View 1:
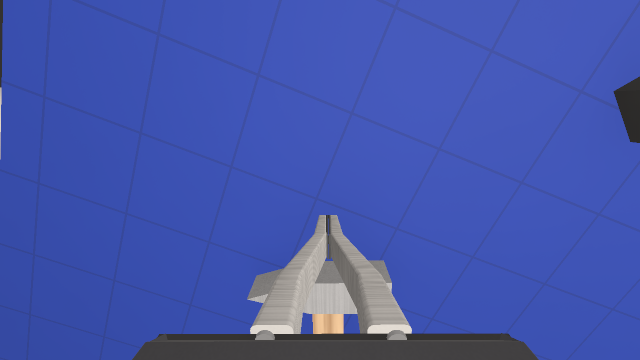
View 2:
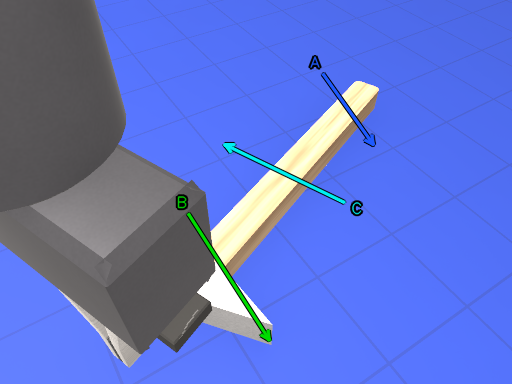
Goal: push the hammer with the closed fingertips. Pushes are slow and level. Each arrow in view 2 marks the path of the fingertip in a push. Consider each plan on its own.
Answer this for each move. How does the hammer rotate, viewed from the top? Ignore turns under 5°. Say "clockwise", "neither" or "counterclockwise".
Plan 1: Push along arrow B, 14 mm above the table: clockwise
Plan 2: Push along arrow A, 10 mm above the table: clockwise
